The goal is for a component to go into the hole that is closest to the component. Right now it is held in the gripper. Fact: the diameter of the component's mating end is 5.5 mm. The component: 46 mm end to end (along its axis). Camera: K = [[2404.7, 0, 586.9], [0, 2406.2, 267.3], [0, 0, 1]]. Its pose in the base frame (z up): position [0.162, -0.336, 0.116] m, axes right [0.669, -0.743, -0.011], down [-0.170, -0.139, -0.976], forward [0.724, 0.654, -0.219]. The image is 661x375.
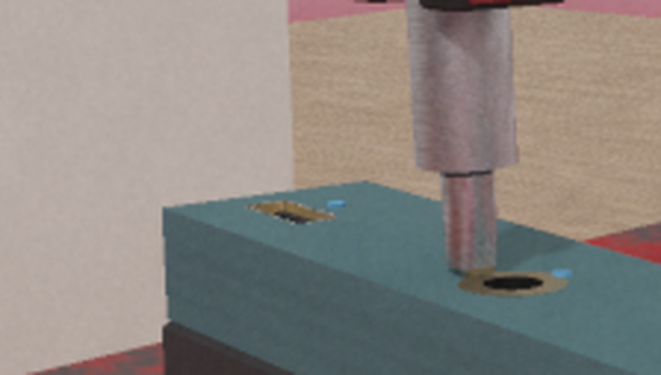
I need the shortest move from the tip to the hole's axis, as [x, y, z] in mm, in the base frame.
[-0.3, -6.0, 0.0]
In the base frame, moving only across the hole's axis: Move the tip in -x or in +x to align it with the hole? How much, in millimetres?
-x, 0.3 mm
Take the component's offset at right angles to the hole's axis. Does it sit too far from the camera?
Yes.
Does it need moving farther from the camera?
No.
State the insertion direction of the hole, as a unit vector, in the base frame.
[0.00, 0.00, -1.00]
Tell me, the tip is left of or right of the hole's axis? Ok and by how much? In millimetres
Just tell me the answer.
left, 4.0 mm
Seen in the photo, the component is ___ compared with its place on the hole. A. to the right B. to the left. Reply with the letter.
B
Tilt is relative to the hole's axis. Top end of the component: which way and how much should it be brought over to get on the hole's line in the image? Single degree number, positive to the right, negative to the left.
2°
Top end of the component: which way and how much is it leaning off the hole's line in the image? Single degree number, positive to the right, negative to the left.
-2°
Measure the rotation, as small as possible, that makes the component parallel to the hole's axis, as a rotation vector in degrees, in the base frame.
[3, 0, 0]
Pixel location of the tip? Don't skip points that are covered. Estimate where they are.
(472, 272)
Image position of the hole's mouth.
(513, 283)
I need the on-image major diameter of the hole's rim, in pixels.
62 px
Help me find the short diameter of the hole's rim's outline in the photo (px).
14 px
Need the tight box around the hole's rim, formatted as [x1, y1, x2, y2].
[482, 276, 544, 290]
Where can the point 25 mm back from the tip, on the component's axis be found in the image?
(459, 24)
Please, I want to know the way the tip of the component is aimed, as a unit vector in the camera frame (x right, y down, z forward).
[0.04, 0.98, 0.19]
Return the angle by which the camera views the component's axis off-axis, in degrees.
79 degrees
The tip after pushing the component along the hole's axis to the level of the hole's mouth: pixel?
(472, 274)
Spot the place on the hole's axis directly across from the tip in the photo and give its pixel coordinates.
(513, 281)
